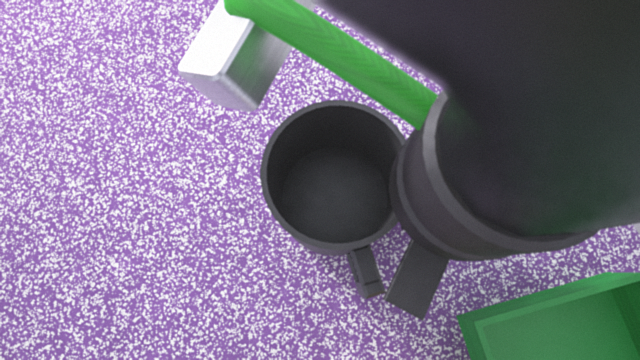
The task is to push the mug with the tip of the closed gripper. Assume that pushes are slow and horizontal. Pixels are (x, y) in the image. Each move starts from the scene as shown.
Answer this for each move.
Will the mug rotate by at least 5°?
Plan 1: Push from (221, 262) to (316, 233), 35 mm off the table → Yes
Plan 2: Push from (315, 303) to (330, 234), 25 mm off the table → No
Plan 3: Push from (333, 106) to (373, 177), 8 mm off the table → Yes
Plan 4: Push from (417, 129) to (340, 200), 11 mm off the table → No
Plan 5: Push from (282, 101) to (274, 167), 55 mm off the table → Yes
